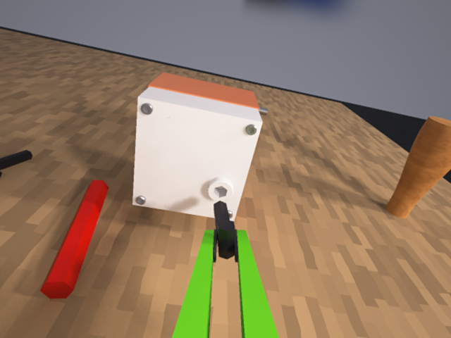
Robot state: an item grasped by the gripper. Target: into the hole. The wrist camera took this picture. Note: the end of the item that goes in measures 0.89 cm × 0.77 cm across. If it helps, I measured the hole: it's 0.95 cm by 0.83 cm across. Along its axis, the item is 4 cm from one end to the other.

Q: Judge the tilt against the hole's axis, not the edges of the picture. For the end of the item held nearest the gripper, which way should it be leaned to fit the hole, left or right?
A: left
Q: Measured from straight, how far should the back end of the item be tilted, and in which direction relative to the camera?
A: 5°, away from the camera
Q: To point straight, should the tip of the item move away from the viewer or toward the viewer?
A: toward
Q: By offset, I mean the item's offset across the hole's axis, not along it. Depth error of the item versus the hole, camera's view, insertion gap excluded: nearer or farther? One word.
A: farther
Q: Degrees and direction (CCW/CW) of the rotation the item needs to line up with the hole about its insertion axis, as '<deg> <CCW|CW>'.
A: 12 CW
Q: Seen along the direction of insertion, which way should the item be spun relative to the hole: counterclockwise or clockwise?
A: It should be spun clockwise.
